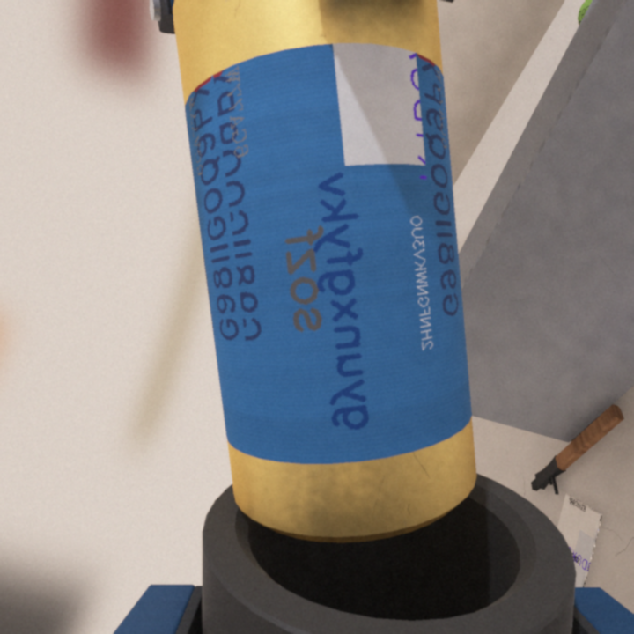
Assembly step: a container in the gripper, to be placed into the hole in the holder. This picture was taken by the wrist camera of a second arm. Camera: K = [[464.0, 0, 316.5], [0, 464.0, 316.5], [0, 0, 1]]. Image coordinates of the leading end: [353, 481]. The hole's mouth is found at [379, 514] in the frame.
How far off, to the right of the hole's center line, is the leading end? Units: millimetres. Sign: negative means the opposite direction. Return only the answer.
-4.5
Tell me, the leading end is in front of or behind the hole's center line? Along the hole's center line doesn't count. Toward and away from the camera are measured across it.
behind
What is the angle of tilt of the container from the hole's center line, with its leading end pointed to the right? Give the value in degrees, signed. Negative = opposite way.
7.5
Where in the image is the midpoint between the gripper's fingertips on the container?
[312, 69]
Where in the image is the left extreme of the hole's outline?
[252, 504]
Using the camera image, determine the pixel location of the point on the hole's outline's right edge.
[514, 525]
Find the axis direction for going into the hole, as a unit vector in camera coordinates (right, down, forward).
[-0.02, 1.00, 0.09]
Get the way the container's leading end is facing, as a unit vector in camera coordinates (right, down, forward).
[0.11, 0.99, 0.08]
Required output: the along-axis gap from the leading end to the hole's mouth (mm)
2.6 mm
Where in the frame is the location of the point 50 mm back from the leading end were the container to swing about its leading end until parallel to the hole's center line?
[362, 192]
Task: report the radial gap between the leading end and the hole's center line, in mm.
7.3 mm
